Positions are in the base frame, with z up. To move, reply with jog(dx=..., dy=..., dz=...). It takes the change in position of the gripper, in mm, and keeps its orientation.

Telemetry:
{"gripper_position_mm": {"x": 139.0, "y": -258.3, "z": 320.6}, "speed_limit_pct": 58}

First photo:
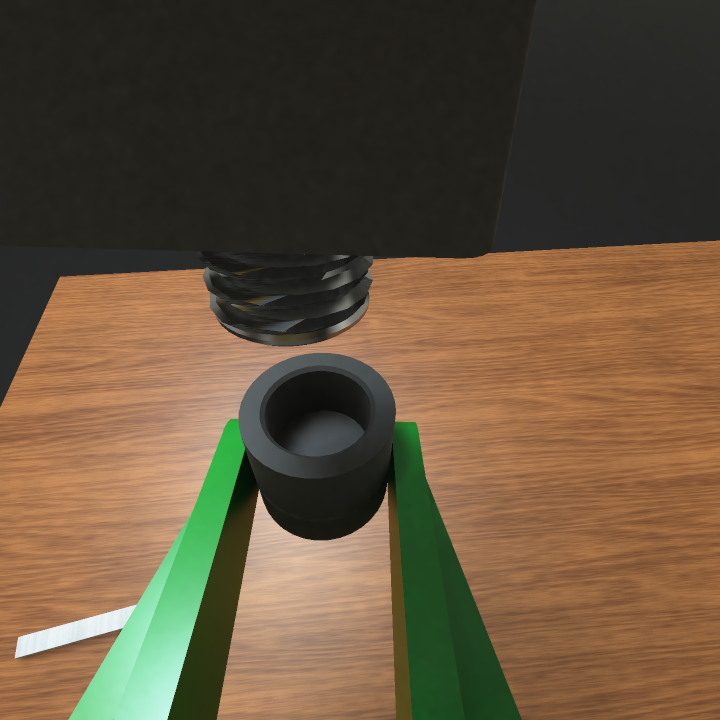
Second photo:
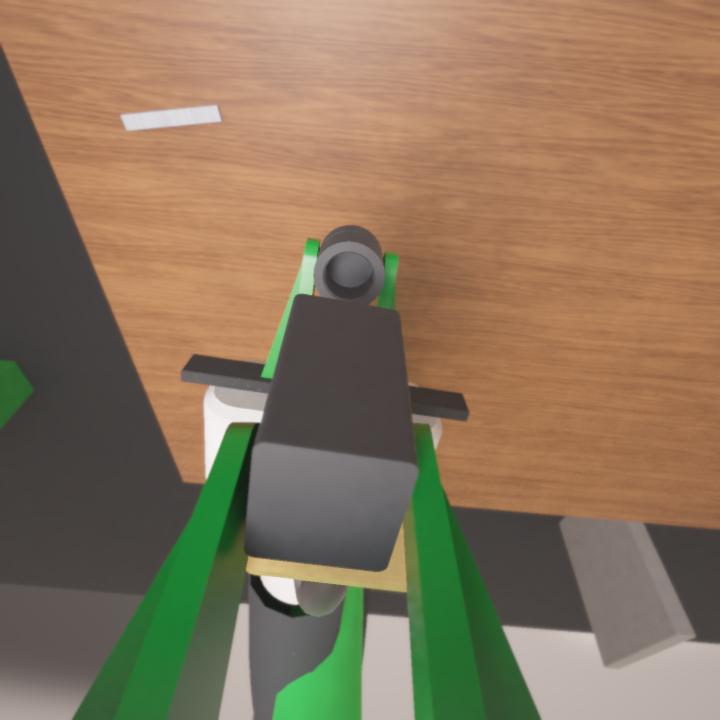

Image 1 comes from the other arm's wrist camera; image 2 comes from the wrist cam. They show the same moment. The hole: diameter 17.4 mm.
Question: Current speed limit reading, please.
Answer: 58%
